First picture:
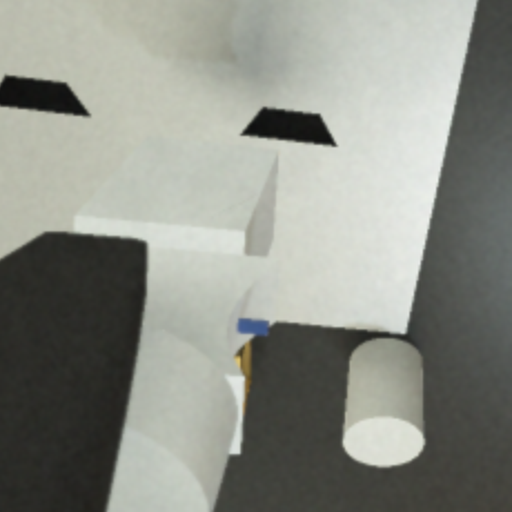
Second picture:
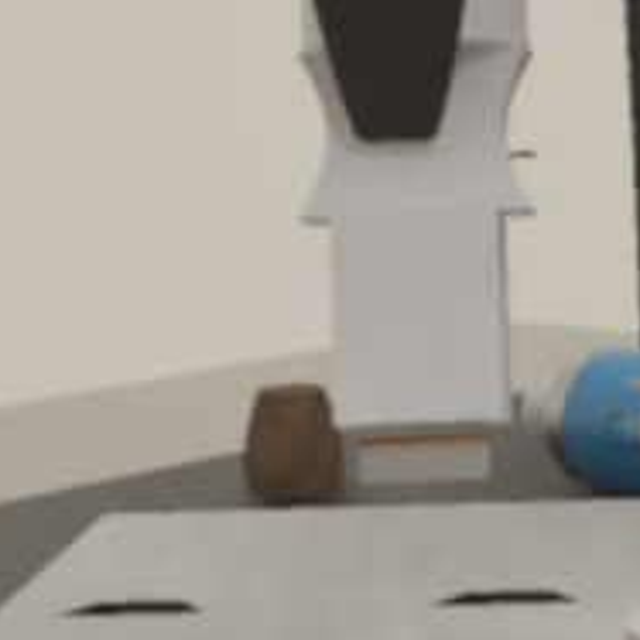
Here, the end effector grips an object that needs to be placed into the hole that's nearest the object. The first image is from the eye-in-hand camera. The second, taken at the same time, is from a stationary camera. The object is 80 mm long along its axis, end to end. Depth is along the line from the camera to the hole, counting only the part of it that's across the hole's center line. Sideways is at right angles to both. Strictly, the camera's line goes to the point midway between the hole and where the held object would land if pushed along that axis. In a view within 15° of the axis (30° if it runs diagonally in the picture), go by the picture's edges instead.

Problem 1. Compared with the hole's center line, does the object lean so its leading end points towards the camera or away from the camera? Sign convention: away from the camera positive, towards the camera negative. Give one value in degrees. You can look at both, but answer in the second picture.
-12
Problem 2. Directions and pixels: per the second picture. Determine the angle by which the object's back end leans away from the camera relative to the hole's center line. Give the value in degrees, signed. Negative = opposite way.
12
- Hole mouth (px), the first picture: (290, 126)
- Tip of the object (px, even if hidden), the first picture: (222, 170)
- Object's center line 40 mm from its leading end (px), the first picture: (161, 278)
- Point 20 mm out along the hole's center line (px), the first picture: (276, 178)
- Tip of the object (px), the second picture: (426, 481)
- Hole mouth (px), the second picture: (506, 597)
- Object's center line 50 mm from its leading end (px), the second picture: (418, 157)
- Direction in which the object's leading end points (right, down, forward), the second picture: [0.04, 0.98, -0.20]
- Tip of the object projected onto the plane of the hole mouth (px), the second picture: (431, 600)
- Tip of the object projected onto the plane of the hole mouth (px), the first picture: (240, 122)
